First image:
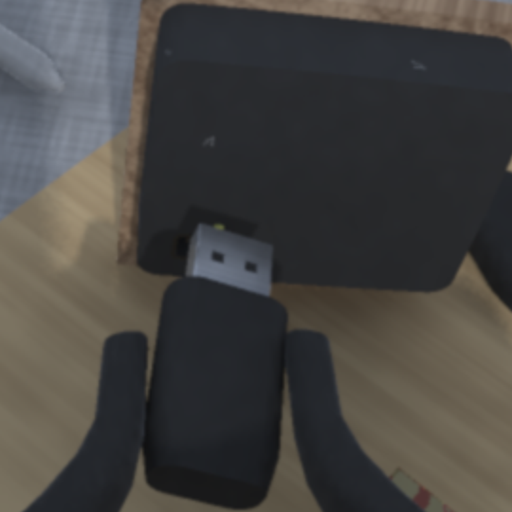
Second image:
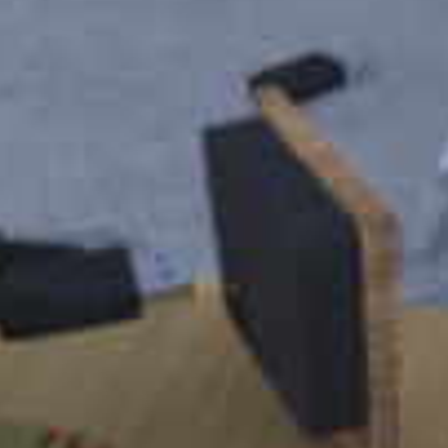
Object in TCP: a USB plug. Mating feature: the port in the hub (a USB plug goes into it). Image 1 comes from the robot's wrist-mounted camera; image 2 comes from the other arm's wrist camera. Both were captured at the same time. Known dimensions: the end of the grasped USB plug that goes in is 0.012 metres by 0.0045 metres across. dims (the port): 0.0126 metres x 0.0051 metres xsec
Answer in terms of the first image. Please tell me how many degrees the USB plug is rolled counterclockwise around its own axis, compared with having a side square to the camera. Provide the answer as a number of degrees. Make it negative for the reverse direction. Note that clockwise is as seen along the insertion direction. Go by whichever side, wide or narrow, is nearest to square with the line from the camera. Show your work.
Across its tip, its midline runs from (195, 230) to (268, 253)
Square to the camera, that would run from (192, 238) to (271, 246)
So it's rolled about 17° clockwise
Answer: -17
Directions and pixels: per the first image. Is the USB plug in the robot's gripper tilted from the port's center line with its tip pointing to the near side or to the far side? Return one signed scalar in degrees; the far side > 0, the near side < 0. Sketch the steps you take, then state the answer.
If it were straight, the USB plug would be seen about 50° from end-on
It's seen about 49° from end-on
Its rear end leans 50 - 49 = 1° to the near side, so its tip points to the far side
Answer: 1
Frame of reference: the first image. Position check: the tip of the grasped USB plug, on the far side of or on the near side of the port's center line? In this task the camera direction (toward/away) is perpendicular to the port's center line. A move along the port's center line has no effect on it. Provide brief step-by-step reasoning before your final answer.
The first image: tip at (231, 242), port at (213, 248)
The second image: tip at (189, 270), port at (238, 310)
Let g be the gap along the axis, d the offset away from the first image's camera, and s the offset to the right in the first image
s ≈ 3.0 mm
In the first image it looks -1.0 mm out along the axis: 0.77 g + 0.63 d - 0.01 s = -1.0
In the second image it looks -11.1 mm across the axis (down is positive): 0.9 d + 0.44 s = -11.1
Solving: g = 10.0 mm, d = -13.8 mm
Answer: near side
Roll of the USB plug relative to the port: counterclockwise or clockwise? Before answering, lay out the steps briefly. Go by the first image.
Across its tip, its midline runs from (195, 230) to (268, 253)
Matched to the port, that would run from (193, 236) to (270, 247)
So it's rolled about 13° clockwise
Answer: clockwise
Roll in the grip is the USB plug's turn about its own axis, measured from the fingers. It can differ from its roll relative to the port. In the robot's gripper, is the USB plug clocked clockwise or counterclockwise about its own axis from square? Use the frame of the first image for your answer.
clockwise
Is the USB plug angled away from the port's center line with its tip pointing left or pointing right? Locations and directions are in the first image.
right
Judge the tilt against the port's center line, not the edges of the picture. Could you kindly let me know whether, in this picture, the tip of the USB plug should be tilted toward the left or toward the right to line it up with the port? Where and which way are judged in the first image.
The tip should be tilted toward the left.
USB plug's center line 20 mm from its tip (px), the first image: (220, 349)
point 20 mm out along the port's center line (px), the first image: (215, 347)
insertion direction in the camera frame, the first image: [0.00, -0.76, 0.65]
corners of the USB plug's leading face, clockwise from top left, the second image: (182, 244), (195, 281), (196, 296), (184, 259)
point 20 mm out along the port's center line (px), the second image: (154, 332)
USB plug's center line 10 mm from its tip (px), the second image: (144, 278)
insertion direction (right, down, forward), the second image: [0.91, -0.29, 0.30]
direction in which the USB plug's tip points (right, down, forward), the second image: [0.95, -0.23, 0.23]
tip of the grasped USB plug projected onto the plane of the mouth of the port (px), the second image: (233, 259)
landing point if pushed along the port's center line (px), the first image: (230, 193)
